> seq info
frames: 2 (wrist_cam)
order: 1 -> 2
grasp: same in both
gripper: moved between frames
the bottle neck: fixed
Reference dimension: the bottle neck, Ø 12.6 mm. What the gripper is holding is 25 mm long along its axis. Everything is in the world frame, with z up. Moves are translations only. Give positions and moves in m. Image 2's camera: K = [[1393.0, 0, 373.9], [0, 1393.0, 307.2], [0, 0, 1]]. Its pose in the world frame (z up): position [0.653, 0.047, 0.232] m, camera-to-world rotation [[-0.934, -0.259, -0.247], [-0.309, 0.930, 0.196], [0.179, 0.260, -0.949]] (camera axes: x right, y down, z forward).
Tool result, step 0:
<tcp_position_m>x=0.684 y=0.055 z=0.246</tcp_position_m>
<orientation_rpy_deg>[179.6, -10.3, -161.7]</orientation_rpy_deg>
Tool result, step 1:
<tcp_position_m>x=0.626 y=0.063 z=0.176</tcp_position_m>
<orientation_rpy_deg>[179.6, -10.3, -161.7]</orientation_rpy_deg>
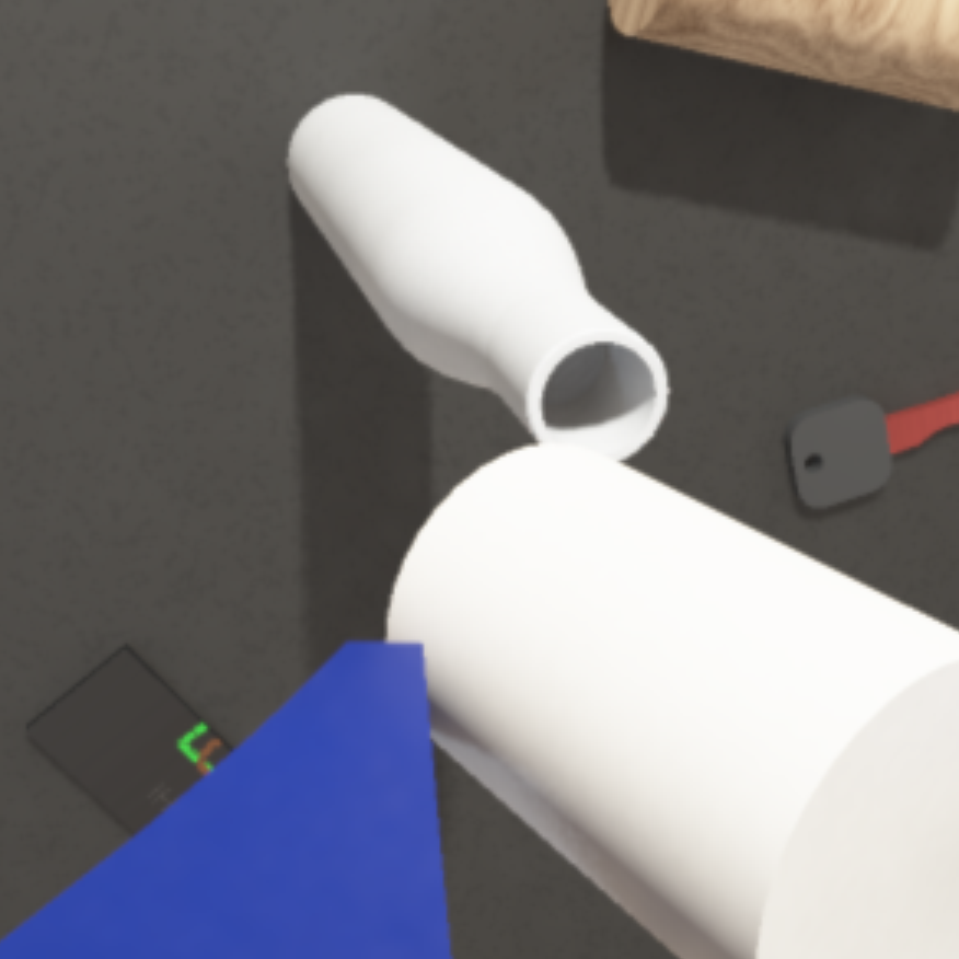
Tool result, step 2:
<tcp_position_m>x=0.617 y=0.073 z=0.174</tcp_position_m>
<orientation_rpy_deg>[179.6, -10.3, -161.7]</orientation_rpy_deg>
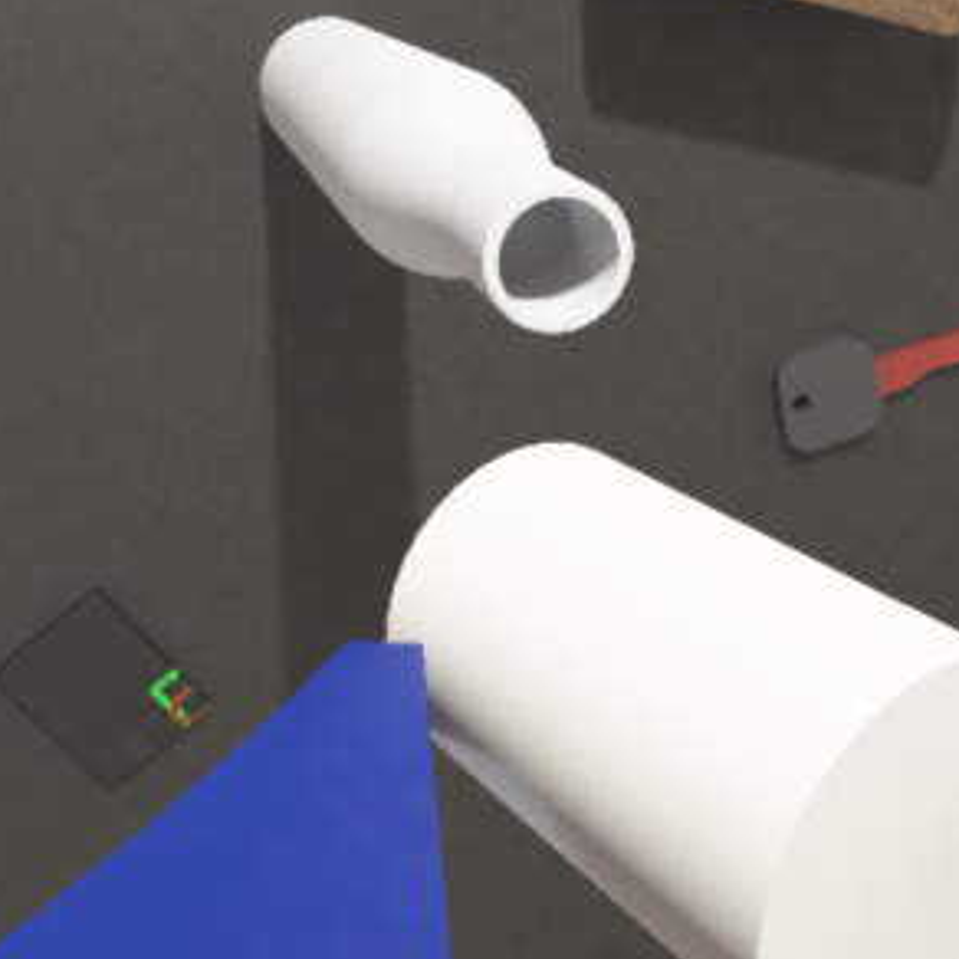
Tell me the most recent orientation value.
[179.6, -10.3, -161.7]
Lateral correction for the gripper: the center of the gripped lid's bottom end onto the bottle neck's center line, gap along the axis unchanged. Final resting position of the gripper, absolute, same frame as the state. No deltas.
x=0.606 y=0.060 z=0.174
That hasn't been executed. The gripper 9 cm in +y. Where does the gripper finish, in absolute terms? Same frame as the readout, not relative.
x=0.617 y=0.163 z=0.174
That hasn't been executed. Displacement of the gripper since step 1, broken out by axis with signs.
x=-0.009 y=0.010 z=-0.002
